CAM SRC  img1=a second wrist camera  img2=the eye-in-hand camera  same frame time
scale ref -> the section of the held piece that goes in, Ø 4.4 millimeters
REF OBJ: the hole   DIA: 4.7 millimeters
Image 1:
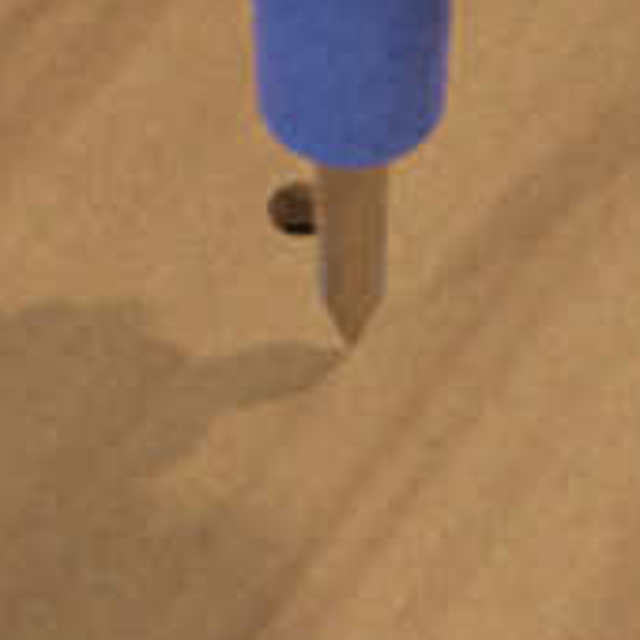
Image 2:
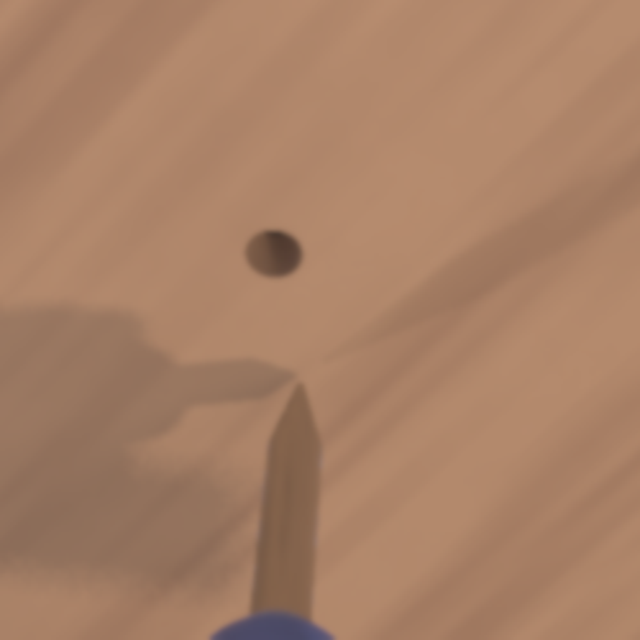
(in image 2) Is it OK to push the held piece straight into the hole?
No. Shift the held piece 3.2 mm left and 11.8 mm towards the camera. Then push it straight in.
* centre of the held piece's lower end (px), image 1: (351, 343)
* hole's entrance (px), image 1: (300, 209)
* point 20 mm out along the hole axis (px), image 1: (294, 9)
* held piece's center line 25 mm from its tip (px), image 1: (351, 95)
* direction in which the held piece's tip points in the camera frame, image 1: [0.00, 0.51, 0.86]
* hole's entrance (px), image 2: (273, 254)
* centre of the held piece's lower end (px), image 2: (300, 385)
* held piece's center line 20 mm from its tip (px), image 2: (281, 603)
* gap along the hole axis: 1.2 mm
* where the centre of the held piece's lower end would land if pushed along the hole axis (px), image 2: (301, 374)
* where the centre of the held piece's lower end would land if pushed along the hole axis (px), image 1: (351, 353)
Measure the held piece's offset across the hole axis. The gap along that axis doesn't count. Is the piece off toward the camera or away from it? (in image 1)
toward
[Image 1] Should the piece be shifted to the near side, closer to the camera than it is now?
No
